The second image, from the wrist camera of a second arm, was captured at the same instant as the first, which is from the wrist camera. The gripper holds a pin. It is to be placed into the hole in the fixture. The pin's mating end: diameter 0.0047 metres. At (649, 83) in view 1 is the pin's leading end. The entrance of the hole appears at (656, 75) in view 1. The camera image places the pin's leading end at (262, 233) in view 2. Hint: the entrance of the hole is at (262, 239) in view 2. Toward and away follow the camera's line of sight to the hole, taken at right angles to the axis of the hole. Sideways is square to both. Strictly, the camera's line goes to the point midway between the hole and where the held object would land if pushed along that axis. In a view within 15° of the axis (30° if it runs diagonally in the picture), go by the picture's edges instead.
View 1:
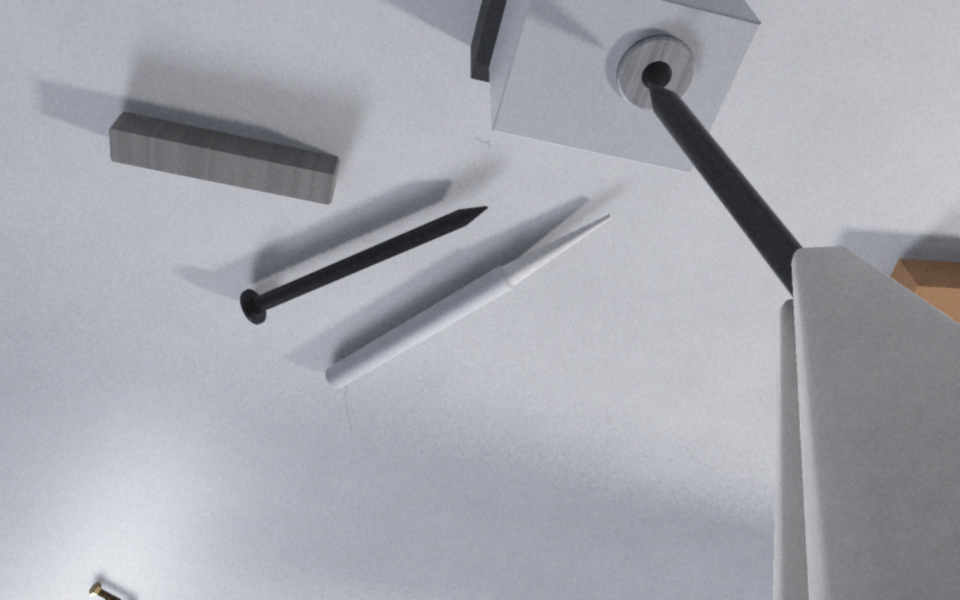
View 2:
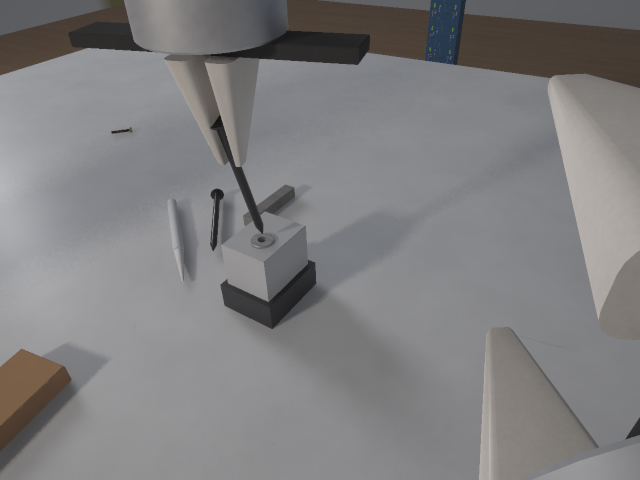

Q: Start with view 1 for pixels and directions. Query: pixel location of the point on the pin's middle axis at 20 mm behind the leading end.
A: (700, 148)

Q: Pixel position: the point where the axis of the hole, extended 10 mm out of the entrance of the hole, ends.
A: (667, 101)

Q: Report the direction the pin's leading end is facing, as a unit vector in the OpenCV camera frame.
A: [-0.23, -0.67, 0.70]

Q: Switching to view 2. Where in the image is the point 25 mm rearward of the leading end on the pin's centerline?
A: (249, 200)

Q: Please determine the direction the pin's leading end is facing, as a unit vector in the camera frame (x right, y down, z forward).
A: [0.18, 0.66, 0.73]

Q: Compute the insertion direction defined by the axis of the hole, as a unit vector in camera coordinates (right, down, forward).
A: [0.03, 0.80, 0.60]

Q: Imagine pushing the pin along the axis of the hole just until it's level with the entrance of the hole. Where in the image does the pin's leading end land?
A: (263, 237)

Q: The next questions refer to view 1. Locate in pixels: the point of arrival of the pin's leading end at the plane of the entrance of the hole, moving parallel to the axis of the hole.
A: (646, 76)

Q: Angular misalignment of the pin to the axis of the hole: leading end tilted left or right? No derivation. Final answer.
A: left

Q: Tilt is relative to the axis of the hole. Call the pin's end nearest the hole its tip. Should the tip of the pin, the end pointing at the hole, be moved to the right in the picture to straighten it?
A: Yes

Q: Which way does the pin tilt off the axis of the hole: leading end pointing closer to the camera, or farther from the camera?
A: closer

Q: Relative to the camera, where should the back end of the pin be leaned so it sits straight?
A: Toward the camera

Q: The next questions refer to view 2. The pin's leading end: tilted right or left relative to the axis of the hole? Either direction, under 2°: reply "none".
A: right

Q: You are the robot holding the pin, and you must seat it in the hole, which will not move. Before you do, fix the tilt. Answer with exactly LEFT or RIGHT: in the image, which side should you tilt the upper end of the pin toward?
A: RIGHT

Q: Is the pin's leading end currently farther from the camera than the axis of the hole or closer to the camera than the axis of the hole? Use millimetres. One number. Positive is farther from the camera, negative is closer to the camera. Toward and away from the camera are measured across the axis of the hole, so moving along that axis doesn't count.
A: +1
